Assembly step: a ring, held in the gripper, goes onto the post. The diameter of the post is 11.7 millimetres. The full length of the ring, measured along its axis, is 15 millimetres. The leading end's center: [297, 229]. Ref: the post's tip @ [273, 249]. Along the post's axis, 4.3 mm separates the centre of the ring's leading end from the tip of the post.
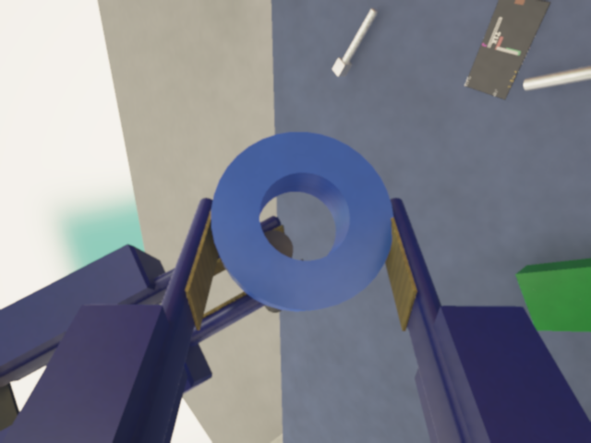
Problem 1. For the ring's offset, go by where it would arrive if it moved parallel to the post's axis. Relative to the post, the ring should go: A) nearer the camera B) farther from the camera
A
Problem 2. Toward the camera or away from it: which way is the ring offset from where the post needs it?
Away
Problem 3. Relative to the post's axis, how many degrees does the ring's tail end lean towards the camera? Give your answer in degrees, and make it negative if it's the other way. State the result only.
4
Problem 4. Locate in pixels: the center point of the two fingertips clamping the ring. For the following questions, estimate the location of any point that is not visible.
[300, 214]
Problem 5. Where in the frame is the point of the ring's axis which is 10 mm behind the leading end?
[302, 220]
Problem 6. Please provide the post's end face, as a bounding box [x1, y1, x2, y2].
[253, 230, 293, 268]
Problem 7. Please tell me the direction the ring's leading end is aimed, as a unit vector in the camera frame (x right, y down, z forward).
[-0.13, 0.25, 0.96]
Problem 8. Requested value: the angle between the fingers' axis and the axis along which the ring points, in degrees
53
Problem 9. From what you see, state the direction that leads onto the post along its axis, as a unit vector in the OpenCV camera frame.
[-0.05, 0.32, 0.95]
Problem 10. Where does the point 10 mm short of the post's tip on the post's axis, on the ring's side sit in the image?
[273, 240]
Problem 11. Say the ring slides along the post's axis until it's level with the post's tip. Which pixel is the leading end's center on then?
[296, 233]
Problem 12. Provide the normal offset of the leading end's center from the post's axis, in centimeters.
0.8
